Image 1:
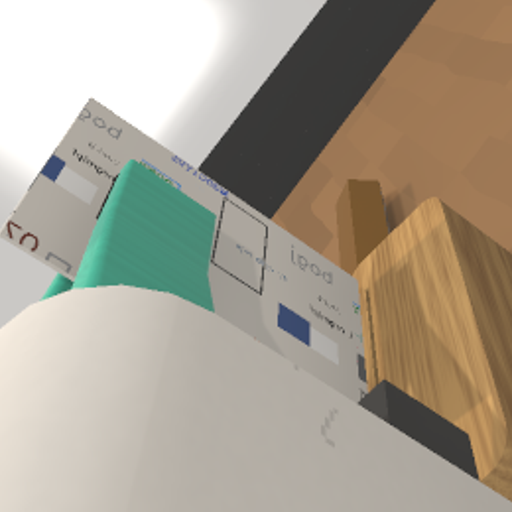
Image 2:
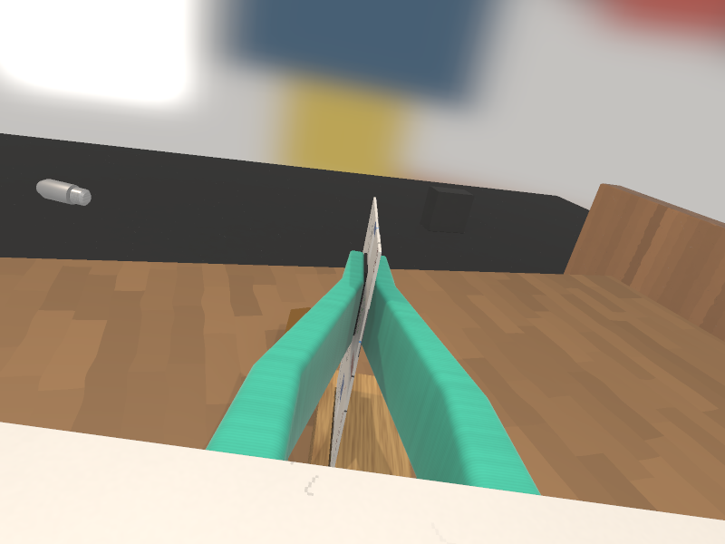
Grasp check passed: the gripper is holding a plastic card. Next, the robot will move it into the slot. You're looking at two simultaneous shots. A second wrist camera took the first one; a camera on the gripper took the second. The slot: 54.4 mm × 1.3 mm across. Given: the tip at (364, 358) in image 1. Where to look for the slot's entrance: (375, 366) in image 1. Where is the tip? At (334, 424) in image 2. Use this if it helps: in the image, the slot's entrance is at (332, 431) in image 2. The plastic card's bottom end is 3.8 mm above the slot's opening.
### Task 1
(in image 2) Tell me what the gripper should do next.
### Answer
It's lined up and straight, so guide it straight in.
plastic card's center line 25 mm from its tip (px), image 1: (281, 304)
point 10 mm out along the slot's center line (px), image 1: (343, 345)
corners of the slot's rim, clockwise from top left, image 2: (334, 388), (337, 388), (330, 487), (326, 486)
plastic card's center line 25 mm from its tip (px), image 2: (345, 373)
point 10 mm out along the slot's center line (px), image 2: (336, 412)
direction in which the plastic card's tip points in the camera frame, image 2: [-0.18, 0.89, 0.41]
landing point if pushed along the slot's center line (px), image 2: (333, 431)
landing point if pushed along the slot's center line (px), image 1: (375, 366)
